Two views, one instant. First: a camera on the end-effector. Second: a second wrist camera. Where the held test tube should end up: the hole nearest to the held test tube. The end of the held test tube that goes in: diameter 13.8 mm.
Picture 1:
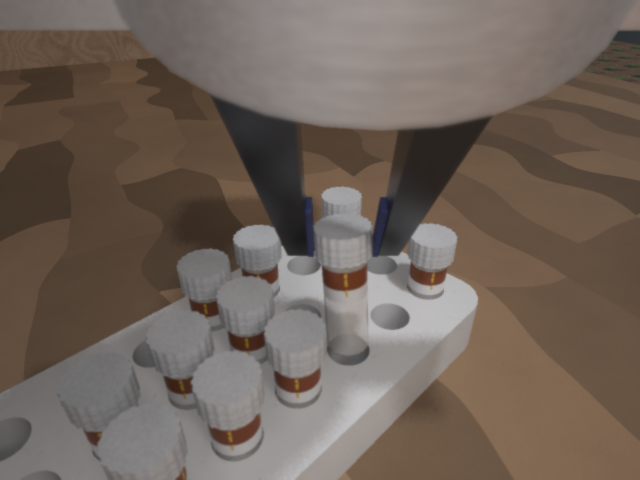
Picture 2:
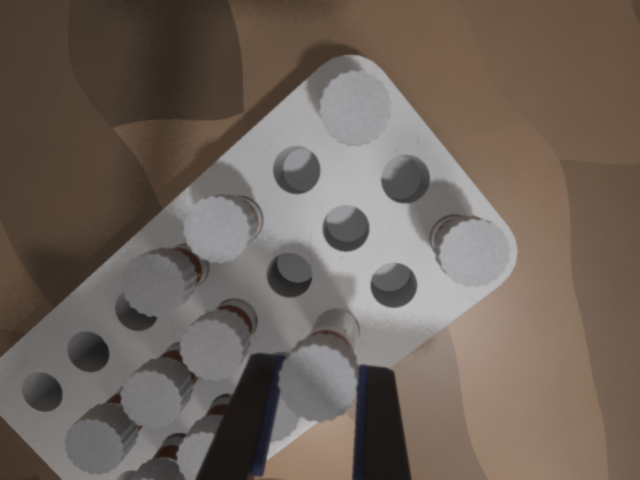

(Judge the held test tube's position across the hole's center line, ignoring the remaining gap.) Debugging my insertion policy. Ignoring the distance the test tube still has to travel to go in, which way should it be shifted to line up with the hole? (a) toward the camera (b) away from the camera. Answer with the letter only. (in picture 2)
b

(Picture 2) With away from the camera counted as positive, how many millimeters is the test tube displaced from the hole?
-1 mm

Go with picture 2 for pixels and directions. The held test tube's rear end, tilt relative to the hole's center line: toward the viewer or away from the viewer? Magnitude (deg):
5° toward

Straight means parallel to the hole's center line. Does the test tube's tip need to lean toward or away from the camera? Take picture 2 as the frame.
It needs to lean toward the camera.

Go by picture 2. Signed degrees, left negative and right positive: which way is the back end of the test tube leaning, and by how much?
-4°
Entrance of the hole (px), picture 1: (348, 349)
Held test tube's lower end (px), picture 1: (348, 343)
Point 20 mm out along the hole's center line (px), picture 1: (349, 303)
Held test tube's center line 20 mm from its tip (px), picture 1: (345, 294)
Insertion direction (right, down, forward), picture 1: [0.00, 0.84, 0.54]
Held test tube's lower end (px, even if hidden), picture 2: (336, 330)
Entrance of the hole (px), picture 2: (336, 330)
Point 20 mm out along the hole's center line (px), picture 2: (333, 356)
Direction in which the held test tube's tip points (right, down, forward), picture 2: [0.12, -0.07, 0.99]
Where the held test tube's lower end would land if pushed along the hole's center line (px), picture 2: (336, 328)
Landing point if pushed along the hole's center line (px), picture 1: (348, 347)

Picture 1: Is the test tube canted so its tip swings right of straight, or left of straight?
Right

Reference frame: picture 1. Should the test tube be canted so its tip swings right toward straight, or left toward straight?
Left
